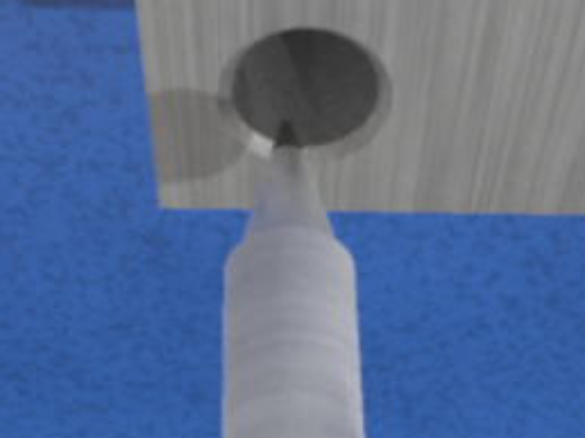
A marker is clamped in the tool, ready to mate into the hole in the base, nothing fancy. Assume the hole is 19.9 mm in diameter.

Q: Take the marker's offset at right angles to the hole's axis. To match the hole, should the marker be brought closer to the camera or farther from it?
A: Closer

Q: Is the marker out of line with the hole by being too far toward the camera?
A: No

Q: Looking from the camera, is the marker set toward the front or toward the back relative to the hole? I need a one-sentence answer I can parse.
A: It is set toward the back.

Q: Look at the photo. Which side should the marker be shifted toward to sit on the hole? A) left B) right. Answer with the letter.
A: B

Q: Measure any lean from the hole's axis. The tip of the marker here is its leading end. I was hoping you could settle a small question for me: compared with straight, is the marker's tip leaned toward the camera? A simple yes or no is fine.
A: No

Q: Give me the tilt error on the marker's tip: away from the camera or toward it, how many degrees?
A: Away from the camera, 2°

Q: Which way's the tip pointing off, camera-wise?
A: Away from the camera.
